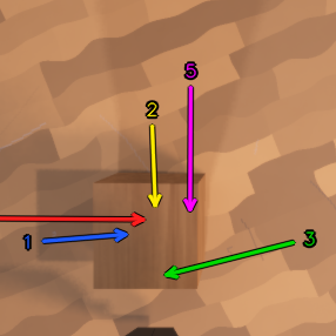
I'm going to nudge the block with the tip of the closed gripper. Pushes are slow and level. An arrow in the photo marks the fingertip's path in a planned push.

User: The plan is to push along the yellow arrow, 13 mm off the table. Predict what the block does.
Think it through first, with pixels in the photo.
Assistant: The push goes from [152, 125] to [155, 205].
In the photo, it goes mostly down.
The center of mass is at [154, 226].
The push's line passes through the center of mass.
Pushing down, through the center of mass, slides it with almost no turn.
Answer: It slides along with almost no turn.
